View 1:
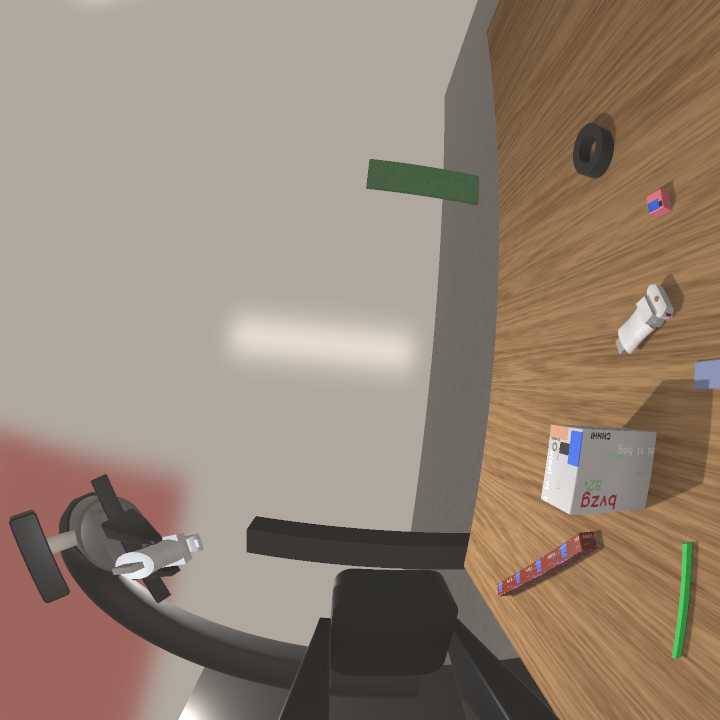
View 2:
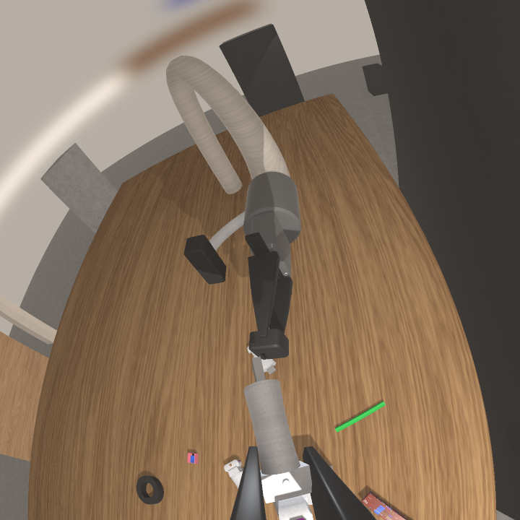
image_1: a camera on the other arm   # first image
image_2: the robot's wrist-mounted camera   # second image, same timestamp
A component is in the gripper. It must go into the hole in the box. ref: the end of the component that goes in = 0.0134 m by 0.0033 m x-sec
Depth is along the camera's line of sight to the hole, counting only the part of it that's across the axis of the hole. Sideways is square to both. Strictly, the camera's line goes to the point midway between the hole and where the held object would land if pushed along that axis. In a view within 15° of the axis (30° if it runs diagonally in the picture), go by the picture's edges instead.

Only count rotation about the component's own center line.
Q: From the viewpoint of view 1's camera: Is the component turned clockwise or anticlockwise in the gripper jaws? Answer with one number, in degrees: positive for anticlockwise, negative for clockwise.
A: -4
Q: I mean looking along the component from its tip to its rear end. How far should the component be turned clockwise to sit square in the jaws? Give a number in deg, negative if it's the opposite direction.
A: -4
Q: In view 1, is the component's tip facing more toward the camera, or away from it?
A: Toward
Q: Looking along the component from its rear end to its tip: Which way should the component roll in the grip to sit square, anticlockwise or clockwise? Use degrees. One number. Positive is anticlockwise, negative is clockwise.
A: -4
